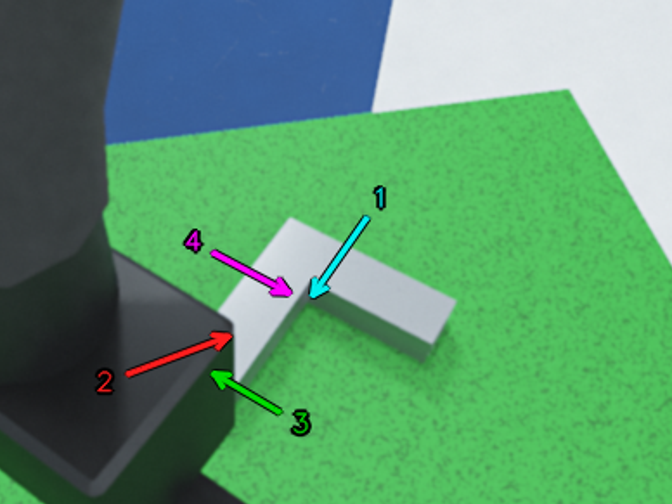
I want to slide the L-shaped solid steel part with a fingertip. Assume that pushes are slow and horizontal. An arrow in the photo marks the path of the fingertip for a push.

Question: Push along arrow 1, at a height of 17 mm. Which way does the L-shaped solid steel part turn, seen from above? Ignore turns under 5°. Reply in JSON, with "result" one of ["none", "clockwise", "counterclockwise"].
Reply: {"result": "none"}
